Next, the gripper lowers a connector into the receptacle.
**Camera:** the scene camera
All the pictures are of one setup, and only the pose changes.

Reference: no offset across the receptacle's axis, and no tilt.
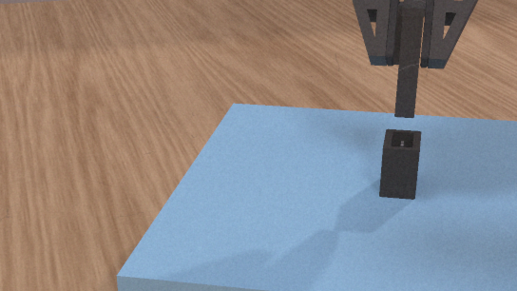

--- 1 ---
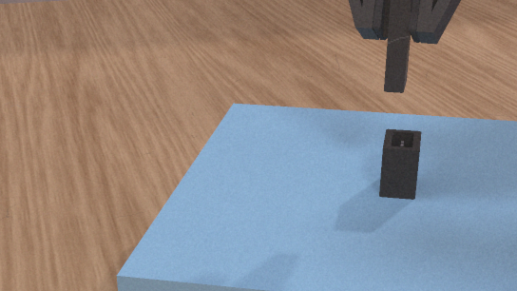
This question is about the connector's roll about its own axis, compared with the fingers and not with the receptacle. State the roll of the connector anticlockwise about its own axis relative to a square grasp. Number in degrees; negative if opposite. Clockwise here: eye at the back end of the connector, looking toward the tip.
3
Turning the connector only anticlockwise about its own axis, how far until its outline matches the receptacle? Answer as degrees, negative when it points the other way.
2
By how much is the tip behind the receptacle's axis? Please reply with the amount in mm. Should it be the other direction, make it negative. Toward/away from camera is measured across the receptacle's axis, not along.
-2.2
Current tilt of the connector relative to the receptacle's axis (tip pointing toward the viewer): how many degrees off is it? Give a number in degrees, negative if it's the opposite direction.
0
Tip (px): [395, 86]
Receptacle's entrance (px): [402, 139]

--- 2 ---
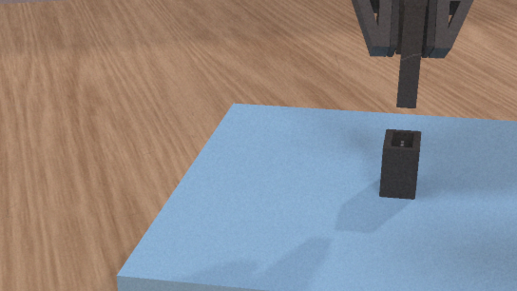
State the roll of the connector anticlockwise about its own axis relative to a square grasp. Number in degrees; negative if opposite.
-5
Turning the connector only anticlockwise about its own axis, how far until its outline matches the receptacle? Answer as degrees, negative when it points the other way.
0
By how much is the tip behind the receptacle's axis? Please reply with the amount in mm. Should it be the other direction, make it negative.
-0.2
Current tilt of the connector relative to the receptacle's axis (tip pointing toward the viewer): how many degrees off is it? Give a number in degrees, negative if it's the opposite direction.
0
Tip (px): [406, 102]
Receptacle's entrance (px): [402, 139]

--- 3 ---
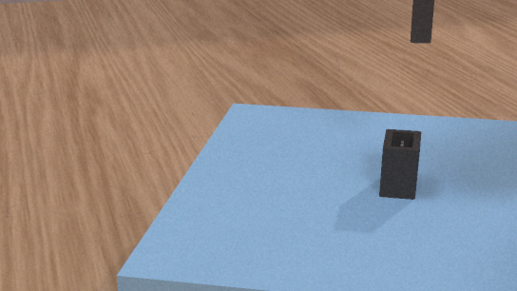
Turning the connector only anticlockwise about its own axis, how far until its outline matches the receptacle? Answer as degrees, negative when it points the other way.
-1
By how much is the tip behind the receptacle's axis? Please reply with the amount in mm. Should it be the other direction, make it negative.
-1.5
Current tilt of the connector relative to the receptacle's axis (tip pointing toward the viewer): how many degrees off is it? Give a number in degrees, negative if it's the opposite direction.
-4
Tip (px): [420, 36]
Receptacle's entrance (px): [402, 139]

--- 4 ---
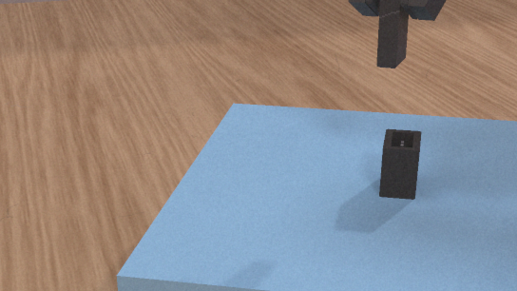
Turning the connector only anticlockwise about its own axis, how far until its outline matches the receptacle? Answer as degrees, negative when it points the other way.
11
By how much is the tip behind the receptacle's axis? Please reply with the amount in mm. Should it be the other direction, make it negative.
1.4
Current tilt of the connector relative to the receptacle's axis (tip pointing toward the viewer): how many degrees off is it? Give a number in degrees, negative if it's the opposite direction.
0
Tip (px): [391, 62]
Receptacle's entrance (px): [402, 139]
